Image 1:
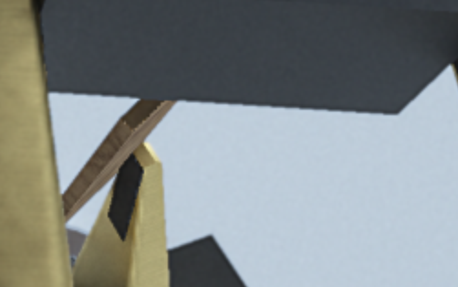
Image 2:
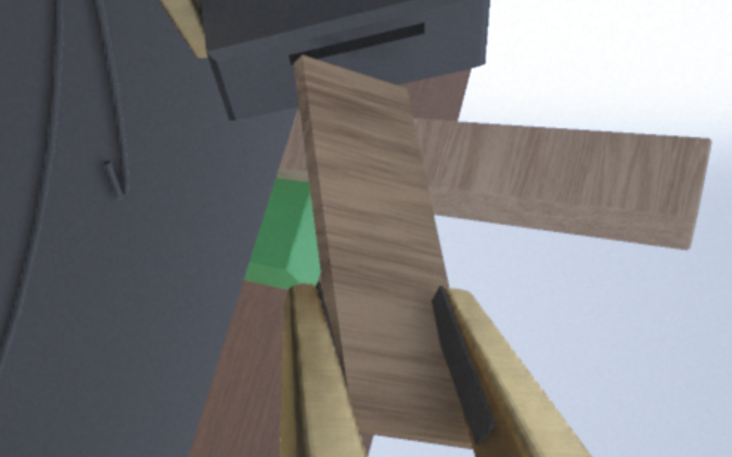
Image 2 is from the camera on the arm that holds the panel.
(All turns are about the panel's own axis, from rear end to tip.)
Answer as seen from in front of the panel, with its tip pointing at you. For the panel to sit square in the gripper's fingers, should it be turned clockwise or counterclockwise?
clockwise
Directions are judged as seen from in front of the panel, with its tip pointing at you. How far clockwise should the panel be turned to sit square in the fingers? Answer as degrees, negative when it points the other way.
+22
